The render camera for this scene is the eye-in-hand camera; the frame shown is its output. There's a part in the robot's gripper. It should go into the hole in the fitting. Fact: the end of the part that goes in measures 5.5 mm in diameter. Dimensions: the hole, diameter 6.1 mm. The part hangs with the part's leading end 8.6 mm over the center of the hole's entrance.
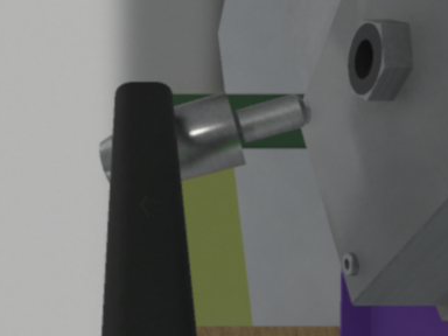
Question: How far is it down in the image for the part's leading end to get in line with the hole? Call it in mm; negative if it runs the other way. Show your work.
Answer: Tip at [303, 108], hole at [363, 59]
Gap along the axis ≈ 8.6 mm
Pushed straight in, it lands at [357, 108]
Its miss has a component of 49.3 px down in the image
Scale that way ≈ 6.46 px/mm
Offset = 49.3 / 6.46 = 7.6 mm
So: -7.6
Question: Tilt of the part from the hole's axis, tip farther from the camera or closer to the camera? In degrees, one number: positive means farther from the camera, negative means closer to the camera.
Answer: -10
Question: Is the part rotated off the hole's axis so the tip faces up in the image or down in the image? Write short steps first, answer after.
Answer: Tip at [303, 108]
30 mm back along its center line: [126, 158]
If it were straight, that would be at [115, 108]
The difference has a component of 52.9 px down in the image
At about 6.02 px/mm, that's 52.9 / 6.02 = 8.8 mm
Its rear end leans asin(8.8 / 30) = 17° that way, so its tip points up in the image
So: up
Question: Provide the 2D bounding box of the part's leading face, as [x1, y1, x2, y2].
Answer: [300, 97, 307, 120]
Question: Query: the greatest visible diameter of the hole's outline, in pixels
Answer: 40
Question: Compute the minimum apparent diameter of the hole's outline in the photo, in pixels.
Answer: 18
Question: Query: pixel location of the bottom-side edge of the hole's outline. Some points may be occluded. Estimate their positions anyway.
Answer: [362, 79]
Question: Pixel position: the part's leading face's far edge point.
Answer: [301, 107]
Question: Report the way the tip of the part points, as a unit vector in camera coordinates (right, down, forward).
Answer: [0.94, -0.26, -0.20]
